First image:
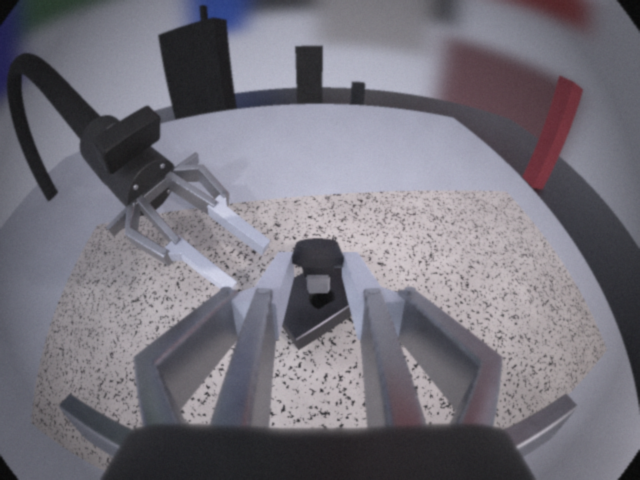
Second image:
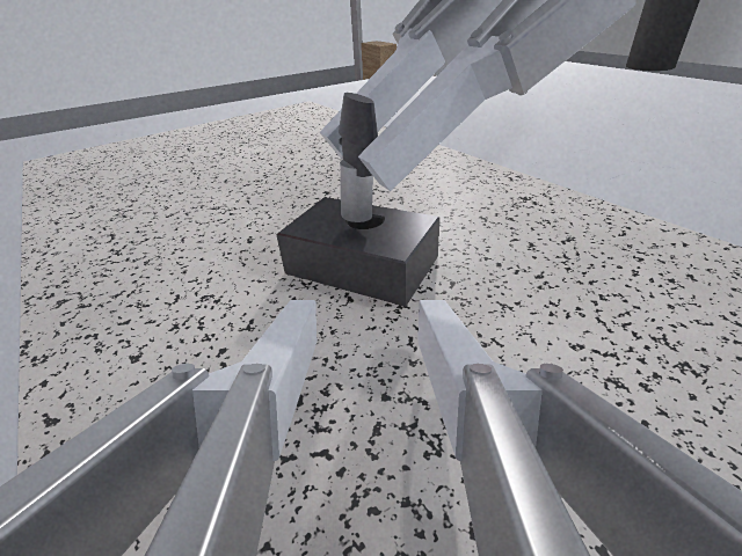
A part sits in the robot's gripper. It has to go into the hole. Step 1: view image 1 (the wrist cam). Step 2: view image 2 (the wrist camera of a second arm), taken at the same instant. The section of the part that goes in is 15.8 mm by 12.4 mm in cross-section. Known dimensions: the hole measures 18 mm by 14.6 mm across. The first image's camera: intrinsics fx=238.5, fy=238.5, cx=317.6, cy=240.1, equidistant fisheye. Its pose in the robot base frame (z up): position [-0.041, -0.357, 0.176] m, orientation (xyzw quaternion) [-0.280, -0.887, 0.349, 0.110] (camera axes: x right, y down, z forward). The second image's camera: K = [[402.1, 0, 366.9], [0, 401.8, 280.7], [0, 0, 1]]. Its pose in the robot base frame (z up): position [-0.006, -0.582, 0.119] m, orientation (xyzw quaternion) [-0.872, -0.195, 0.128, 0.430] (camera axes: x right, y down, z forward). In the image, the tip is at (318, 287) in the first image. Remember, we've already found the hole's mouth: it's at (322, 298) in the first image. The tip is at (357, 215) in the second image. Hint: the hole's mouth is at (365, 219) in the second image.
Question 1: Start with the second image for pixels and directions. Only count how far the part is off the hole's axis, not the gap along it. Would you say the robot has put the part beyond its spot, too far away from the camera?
No
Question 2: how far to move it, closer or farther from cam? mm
farther, 5 mm
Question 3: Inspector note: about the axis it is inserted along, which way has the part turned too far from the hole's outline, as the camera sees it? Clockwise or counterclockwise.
clockwise
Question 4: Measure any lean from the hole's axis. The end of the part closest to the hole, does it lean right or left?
It leans left.
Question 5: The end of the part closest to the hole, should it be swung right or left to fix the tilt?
It should be swung right.
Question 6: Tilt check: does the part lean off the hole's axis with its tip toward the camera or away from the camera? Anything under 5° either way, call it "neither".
neither
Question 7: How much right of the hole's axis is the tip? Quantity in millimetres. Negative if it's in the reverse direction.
-4
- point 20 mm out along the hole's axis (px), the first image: (322, 283)
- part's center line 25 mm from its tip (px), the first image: (317, 269)
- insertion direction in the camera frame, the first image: [0.00, 0.68, 0.73]
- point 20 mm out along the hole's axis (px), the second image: (362, 181)
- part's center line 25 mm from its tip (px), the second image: (357, 163)
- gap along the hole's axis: 5 mm
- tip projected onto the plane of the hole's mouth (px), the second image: (358, 224)
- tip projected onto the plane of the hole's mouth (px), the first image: (318, 291)
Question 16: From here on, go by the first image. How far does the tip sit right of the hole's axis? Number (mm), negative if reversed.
-3
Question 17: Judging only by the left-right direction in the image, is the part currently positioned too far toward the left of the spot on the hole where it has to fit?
Yes
